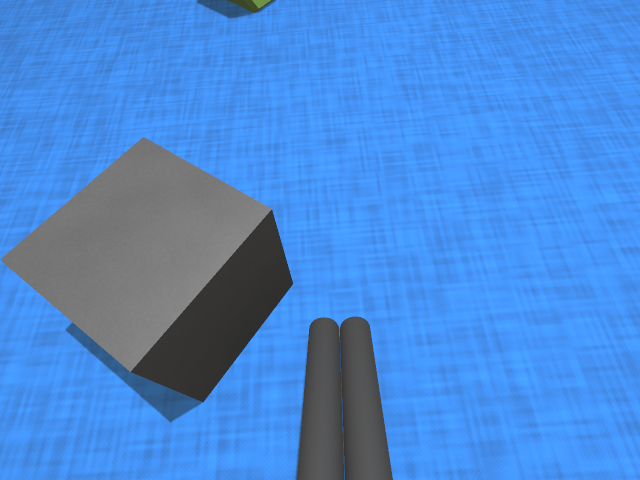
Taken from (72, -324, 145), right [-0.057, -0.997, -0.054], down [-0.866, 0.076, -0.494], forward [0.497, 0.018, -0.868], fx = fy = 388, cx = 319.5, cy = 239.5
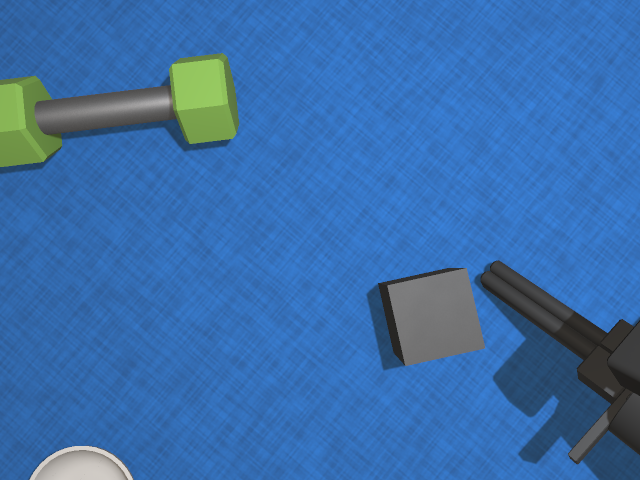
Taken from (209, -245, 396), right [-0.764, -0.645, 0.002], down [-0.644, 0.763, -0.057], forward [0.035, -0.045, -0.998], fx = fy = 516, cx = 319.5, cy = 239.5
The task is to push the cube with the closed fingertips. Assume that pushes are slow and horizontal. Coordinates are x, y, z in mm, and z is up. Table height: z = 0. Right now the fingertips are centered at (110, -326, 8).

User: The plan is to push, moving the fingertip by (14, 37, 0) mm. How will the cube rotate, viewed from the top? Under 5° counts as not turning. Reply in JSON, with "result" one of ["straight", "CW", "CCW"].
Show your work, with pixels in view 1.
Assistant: The push goes from (339, 337) to (238, 307).
In view 1, it goes mostly left.
The center of mass is at (174, 274). Projected to the push's height, it's at (193, 295).
The push's line passes through the center of mass.
Pushing left, through the center of mass, slides it with almost no turn.
Answer: {"result": "straight"}

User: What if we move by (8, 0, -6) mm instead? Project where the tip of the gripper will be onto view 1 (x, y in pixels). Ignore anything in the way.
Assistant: (338, 320)

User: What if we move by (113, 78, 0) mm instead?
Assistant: (166, 127)

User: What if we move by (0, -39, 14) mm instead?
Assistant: (459, 317)

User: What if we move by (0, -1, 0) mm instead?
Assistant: (344, 337)
